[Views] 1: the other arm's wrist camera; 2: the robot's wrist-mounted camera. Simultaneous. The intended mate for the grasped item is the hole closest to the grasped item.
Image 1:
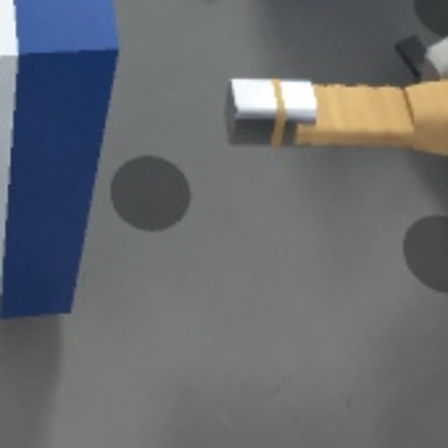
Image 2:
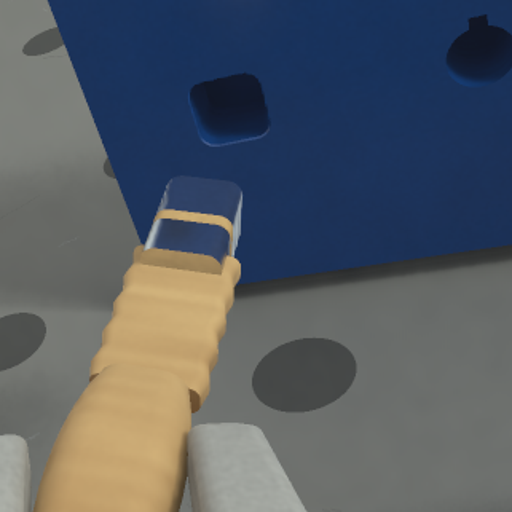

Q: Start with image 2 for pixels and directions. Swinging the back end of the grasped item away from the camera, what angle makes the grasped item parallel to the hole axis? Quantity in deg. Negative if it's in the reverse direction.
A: -2
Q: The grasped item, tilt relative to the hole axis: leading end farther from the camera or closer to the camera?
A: Closer
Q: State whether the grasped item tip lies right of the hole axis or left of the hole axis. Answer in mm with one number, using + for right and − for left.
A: -0.9
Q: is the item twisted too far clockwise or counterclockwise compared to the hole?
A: clockwise
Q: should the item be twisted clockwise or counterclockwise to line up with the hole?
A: counterclockwise
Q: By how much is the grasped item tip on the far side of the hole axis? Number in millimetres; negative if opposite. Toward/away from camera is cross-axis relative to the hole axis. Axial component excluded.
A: -2.5
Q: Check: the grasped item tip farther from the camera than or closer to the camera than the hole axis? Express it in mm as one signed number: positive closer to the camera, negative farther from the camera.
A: 2.5
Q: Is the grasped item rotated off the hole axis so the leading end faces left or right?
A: Right
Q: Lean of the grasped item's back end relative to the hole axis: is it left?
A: Yes
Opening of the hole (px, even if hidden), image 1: [72, 129]
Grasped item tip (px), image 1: [229, 111]
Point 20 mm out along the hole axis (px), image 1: [195, 122]
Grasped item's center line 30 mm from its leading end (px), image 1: [411, 116]
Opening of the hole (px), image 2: [229, 111]
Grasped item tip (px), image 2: [204, 207]
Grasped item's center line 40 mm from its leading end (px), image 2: [114, 485]
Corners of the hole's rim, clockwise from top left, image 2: [185, 87], [256, 71], [272, 134], [204, 148]
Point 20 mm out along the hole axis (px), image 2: [214, 199]
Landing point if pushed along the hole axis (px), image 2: [225, 93]
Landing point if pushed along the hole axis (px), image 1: [73, 121]
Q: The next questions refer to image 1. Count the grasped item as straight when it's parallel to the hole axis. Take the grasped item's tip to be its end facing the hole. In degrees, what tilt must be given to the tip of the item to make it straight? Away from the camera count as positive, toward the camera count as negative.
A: -3°
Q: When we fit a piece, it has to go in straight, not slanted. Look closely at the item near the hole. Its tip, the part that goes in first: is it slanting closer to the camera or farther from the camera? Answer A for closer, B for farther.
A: B
